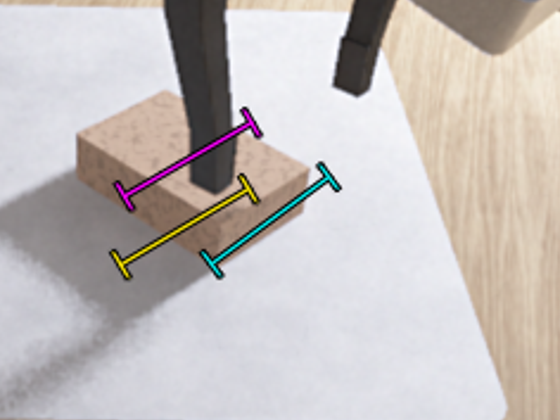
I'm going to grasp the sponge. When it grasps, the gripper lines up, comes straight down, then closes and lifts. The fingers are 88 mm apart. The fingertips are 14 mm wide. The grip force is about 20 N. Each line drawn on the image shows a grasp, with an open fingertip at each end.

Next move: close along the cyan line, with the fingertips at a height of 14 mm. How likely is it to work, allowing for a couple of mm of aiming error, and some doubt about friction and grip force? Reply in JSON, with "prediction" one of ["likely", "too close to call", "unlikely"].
{"prediction": "likely"}
